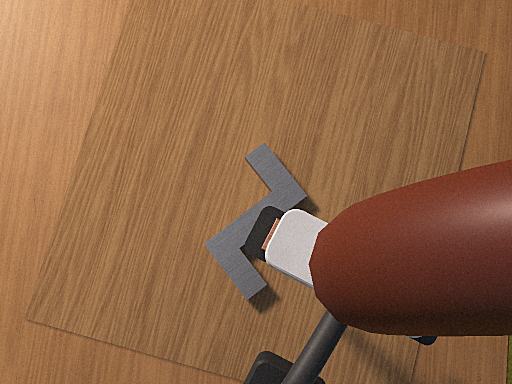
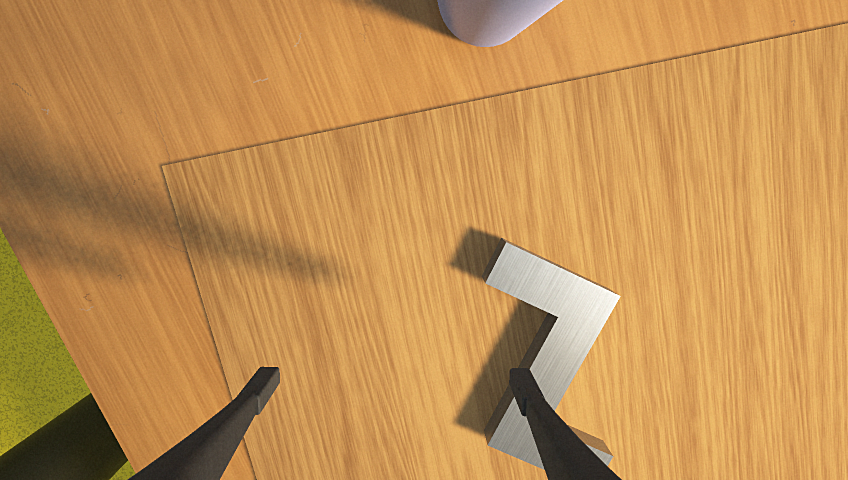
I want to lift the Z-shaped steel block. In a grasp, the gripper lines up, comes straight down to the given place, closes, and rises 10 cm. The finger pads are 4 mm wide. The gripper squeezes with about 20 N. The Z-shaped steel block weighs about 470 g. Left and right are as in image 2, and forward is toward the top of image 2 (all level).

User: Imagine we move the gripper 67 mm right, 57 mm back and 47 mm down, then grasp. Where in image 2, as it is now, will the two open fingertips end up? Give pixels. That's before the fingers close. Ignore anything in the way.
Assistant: (440, 432) and (613, 432)

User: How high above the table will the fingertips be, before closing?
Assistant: 16 mm

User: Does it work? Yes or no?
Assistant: No

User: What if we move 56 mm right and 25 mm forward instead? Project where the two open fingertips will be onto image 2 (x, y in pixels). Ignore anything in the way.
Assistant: (419, 314) and (652, 316)
